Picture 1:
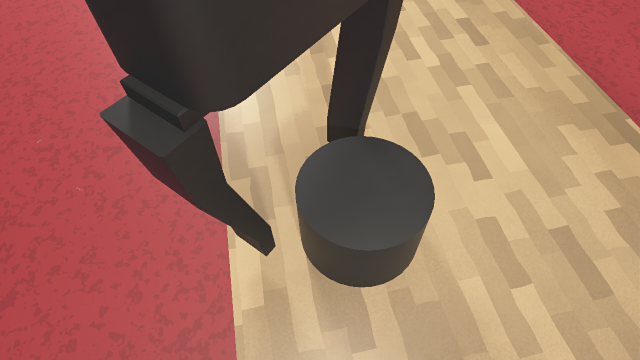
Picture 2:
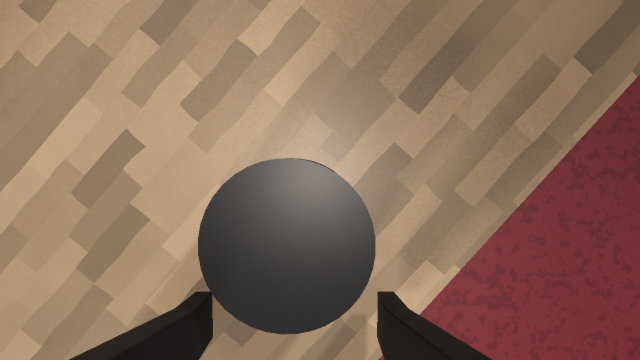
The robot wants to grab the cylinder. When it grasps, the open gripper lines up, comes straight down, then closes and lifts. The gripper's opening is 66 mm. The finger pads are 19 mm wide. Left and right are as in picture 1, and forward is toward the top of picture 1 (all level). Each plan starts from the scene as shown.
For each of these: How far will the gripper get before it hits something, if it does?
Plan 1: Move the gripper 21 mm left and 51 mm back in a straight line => About 13 mm
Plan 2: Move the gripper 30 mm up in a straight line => All the way
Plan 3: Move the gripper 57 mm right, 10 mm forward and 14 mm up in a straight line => About 13 mm
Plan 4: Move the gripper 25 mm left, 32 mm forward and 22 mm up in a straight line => All the way
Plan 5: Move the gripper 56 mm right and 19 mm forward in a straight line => About 13 mm
